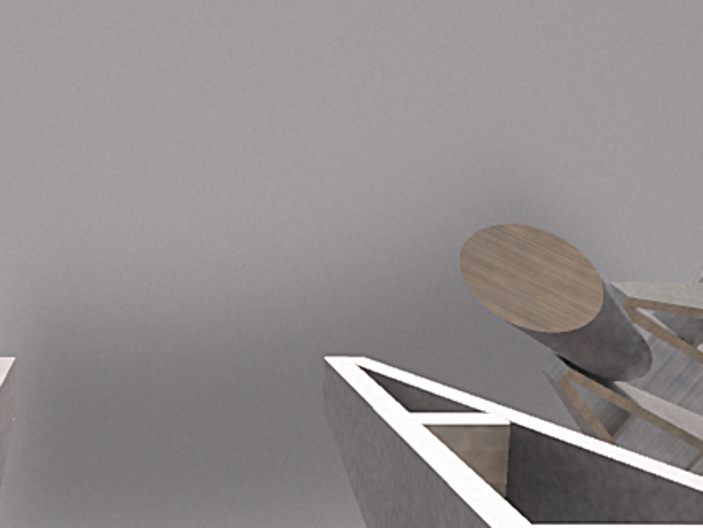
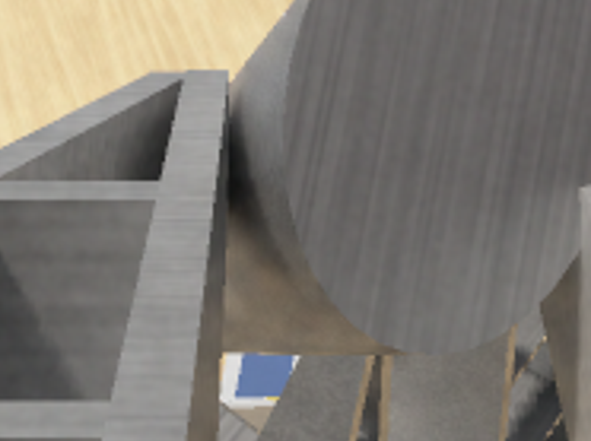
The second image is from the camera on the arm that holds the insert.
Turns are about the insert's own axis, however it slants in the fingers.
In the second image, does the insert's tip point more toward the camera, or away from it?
Away

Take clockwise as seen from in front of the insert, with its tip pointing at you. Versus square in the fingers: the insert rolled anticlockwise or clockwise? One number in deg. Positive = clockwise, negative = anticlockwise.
-11.6

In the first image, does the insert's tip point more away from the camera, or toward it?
Toward
